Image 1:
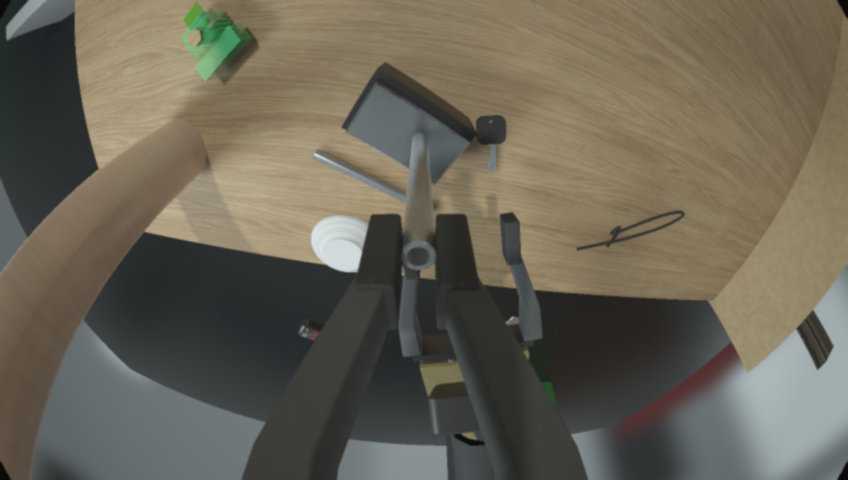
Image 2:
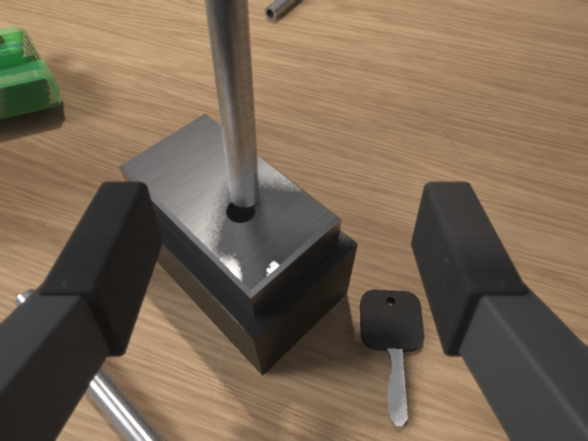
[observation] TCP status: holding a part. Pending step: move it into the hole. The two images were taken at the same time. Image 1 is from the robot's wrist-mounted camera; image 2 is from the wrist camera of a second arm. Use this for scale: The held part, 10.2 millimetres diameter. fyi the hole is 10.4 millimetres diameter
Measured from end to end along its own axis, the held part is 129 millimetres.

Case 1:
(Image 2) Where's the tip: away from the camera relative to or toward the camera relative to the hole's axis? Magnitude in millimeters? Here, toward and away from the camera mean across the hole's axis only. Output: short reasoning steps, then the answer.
Image 2: tip at (245, 196), hole at (241, 210)
Image 1: tip at (420, 140), hole at (419, 147)
Let g be the gap along the axis, d the offset away from image 2's camera, and s the offset to the right in image 2
s ≈ 2.3 mm
In image 2 it looks 4.6 mm out along the axis: 0.59 g + 0.81 d - 0.01 s = 4.6
In image 1 it looks -5.0 mm out along the axis: 0.37 g - 0.85 d - 0.38 s = -5.0
Solving: g = 0.7 mm, d = 5.2 mm
=> Away, 5.2 mm
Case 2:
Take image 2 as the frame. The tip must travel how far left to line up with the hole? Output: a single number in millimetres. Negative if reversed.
2.3
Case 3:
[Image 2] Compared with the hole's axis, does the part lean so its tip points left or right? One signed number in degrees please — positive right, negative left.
-3
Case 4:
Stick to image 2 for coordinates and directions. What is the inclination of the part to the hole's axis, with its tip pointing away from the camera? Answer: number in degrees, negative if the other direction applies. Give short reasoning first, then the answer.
If it were straight, the part would be seen about 38° from end-on
It's seen about 44° from end-on
Its rear end leans 44 - 38 = 6° away from the camera, so its tip points toward the camera
=> -6
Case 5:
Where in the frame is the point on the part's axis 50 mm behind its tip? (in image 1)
(419, 164)
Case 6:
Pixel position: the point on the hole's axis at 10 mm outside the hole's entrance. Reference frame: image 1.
(419, 153)
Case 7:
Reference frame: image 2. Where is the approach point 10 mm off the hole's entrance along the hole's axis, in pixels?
(237, 192)
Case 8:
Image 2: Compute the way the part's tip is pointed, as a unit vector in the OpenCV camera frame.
[-0.02, 0.65, 0.76]
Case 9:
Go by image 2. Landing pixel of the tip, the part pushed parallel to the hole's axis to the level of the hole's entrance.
(245, 197)
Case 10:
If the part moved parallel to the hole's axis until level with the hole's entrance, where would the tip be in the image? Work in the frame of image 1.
(420, 140)
